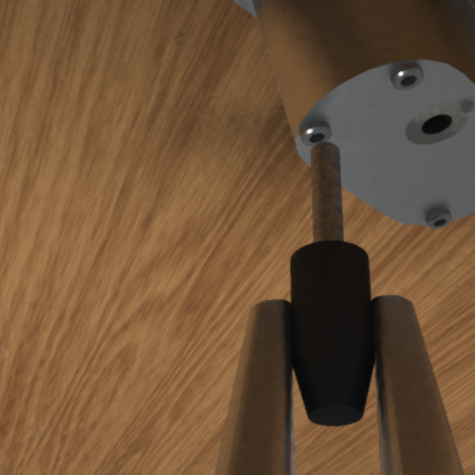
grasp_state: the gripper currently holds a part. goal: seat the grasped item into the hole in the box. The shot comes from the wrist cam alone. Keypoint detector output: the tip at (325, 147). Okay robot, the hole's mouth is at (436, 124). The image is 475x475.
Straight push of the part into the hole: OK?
Not yet. Swing the part's rear end 12 degrees right and 5 degrees farther from the camera, pivoting on its tip. Move the part 15.9 mm right and 10.1 mm farther from the camera. Then push it straight in.

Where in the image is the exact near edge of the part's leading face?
(322, 141)

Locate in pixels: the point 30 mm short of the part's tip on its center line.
(332, 345)

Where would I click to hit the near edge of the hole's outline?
(434, 115)

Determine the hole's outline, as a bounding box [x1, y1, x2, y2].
[421, 114, 452, 134]

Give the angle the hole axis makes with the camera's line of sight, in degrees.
57 degrees

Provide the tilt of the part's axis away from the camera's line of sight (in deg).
53 degrees

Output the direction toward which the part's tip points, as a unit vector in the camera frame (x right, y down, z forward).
[-0.02, -0.87, 0.50]

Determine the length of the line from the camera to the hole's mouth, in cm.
15.4 cm

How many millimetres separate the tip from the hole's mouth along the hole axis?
3.9 mm

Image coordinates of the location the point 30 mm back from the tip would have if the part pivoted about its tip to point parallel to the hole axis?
(386, 340)

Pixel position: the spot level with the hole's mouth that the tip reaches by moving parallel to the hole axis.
(317, 125)
